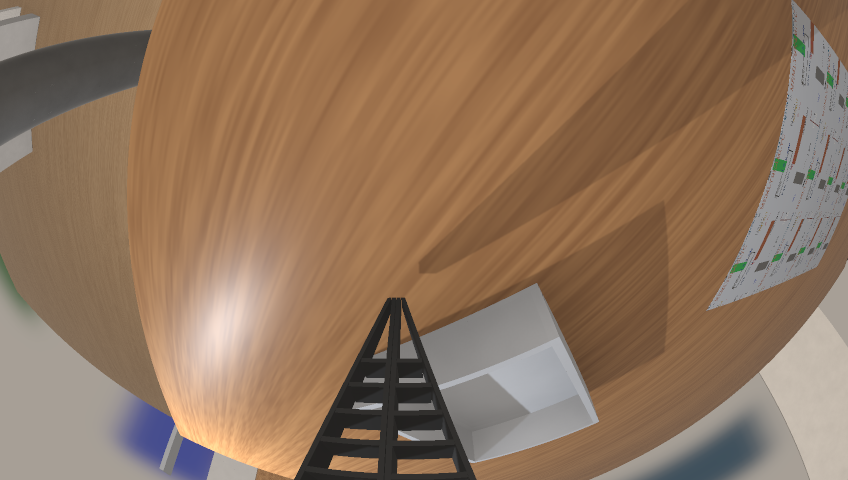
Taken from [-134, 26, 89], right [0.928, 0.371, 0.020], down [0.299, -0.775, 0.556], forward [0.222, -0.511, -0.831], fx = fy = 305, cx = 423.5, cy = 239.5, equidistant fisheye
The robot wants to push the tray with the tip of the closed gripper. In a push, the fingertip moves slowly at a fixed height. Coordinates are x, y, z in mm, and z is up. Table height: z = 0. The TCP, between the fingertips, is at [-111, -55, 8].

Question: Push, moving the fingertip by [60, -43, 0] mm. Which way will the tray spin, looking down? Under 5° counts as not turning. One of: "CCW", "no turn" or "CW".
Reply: no turn
